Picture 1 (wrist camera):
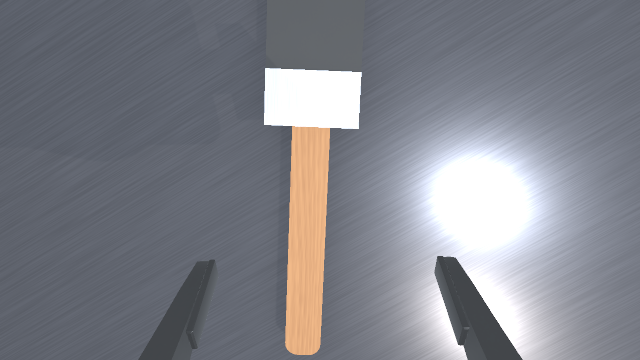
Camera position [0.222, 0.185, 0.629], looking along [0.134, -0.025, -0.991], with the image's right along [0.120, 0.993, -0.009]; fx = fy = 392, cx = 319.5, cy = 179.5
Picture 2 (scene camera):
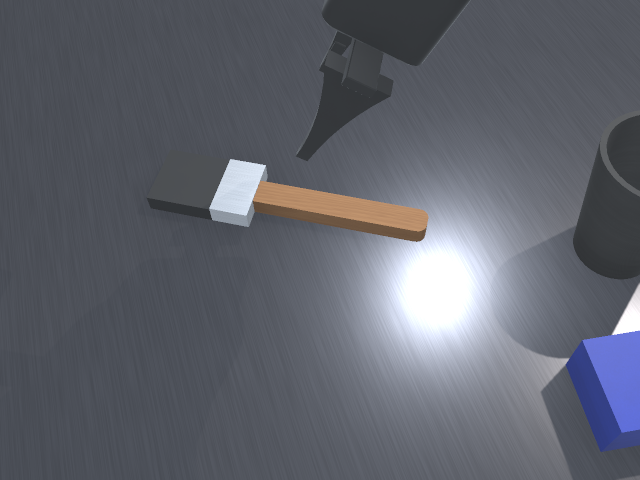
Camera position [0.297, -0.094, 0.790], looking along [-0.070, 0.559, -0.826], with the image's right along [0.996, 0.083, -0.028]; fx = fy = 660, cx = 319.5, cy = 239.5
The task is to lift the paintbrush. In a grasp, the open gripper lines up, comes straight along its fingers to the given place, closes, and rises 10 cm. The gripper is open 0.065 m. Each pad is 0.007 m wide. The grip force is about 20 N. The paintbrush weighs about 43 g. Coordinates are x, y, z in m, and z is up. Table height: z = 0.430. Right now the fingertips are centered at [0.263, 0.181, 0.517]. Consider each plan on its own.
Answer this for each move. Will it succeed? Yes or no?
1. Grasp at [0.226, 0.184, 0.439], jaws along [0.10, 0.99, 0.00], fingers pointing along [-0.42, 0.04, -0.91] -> Yes
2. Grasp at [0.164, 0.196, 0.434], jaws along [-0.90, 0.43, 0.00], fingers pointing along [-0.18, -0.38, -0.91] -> No
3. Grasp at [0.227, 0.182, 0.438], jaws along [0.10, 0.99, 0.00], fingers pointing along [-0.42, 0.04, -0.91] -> Yes
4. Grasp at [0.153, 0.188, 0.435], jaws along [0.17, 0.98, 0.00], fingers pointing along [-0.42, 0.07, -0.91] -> Yes
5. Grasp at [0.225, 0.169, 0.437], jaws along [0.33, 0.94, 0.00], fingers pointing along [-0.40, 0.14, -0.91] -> Yes
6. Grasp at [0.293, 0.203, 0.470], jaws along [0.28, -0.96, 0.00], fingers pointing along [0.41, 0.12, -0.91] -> No
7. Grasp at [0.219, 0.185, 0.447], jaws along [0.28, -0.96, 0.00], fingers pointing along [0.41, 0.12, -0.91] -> No
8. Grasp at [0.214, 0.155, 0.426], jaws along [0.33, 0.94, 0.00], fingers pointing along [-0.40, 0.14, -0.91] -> No
